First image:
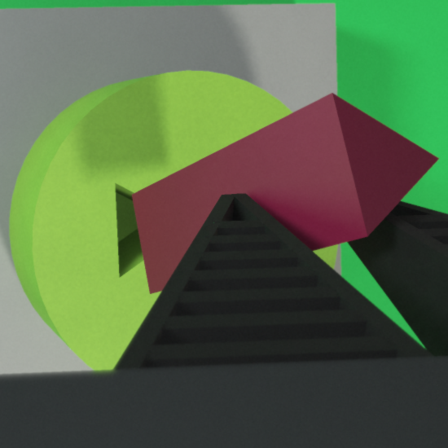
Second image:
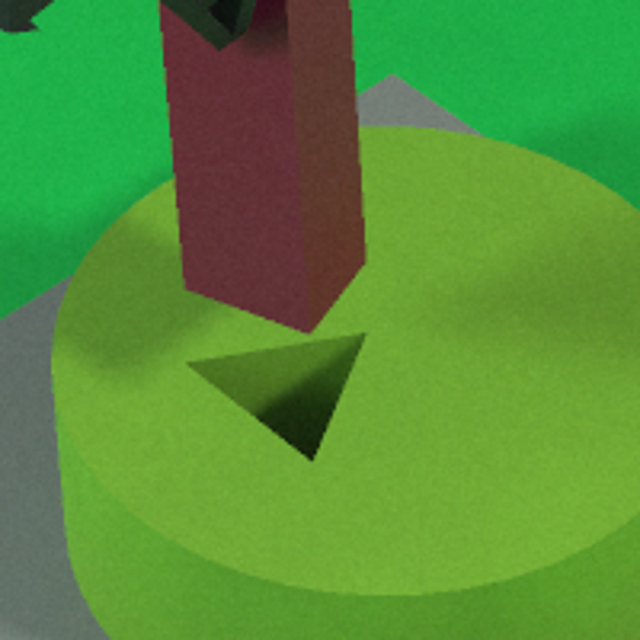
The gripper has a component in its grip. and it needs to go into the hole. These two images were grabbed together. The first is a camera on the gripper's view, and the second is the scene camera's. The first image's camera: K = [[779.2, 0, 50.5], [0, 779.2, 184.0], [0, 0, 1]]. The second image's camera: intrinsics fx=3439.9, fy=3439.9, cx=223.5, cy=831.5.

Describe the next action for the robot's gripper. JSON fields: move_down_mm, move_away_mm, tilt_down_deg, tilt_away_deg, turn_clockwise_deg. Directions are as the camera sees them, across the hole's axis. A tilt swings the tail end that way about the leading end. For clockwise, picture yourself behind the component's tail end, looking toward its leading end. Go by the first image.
{"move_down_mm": -1.0, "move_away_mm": 0.4, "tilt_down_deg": 21, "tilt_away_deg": -4, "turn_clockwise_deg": 0}
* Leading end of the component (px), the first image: [165, 241]
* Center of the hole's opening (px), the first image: [143, 228]
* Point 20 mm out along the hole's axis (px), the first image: [180, 241]
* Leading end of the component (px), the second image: [286, 294]
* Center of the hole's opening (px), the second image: [288, 385]
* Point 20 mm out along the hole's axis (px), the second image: [286, 245]
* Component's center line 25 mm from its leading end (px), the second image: [269, 59]
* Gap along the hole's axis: 14 mm
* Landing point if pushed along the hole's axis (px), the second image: [287, 392]
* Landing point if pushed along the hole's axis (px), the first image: [140, 232]
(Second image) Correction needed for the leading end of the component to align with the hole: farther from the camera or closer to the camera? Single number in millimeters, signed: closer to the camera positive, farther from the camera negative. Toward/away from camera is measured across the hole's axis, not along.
-1
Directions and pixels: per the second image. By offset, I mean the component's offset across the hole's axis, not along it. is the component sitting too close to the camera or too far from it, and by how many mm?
too close to the camera, 1 mm
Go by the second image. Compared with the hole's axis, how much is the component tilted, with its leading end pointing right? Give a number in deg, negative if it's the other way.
3.5
